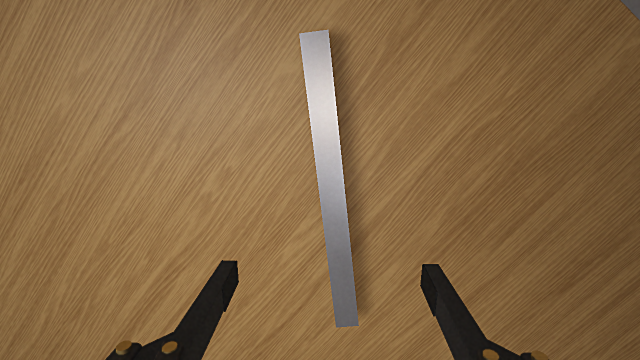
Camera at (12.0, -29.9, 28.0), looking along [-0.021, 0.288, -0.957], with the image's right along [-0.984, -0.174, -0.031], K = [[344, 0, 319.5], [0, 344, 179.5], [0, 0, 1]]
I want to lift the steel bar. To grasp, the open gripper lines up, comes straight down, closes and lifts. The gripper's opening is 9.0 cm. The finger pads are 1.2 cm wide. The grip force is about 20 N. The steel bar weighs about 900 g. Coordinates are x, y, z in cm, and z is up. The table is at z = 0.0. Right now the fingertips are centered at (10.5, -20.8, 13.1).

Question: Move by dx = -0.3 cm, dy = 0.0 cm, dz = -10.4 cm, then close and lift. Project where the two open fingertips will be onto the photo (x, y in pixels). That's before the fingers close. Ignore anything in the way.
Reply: (275, 200) and (391, 202)

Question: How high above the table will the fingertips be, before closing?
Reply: 2.8 cm

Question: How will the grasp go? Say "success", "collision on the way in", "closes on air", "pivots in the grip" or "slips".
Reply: closes on air
